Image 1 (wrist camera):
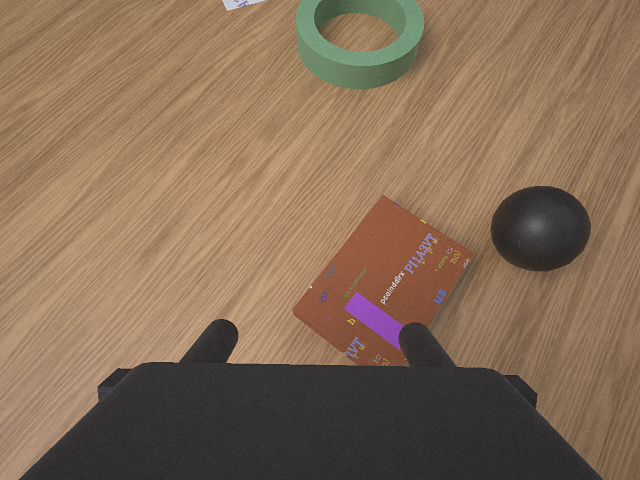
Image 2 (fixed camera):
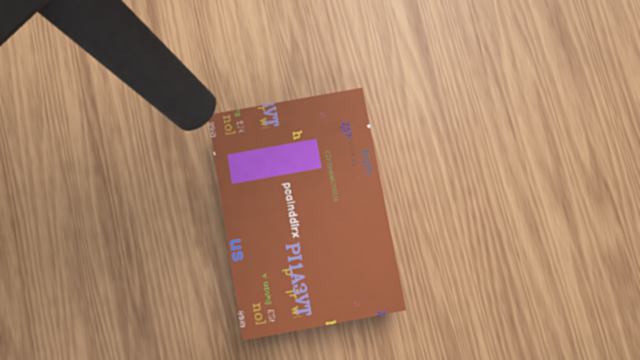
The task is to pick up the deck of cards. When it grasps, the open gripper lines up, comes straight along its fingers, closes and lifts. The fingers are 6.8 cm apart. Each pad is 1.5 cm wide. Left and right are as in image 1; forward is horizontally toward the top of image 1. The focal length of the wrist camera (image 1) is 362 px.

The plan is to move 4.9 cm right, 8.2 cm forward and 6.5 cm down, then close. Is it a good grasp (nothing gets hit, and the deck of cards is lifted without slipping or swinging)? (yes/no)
no

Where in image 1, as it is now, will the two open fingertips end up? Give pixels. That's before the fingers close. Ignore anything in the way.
(340, 222) and (439, 224)

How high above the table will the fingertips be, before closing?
0.9 cm
